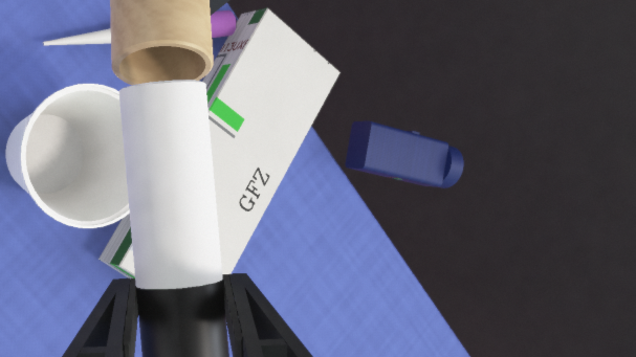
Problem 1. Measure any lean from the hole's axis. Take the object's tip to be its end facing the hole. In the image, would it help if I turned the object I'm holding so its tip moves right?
Yes

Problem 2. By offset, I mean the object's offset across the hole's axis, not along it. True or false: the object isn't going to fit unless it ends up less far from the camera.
False

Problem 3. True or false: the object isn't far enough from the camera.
True

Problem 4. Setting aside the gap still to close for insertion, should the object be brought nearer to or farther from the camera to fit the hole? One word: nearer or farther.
farther

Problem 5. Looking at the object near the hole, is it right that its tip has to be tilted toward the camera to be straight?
No

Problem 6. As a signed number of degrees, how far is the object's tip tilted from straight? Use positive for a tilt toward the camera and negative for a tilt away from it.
+20°
